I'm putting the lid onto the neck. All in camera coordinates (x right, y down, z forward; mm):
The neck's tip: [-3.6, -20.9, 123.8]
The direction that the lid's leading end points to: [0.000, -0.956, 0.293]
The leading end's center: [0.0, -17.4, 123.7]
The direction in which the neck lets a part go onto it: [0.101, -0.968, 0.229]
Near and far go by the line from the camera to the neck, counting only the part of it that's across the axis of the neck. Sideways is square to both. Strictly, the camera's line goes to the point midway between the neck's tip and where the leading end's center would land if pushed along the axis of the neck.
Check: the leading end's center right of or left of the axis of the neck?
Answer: Right
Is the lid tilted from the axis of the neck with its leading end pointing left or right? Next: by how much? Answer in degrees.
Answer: 6° left
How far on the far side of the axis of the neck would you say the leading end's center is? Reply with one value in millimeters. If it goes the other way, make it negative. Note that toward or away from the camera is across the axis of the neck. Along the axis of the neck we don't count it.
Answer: 0.5
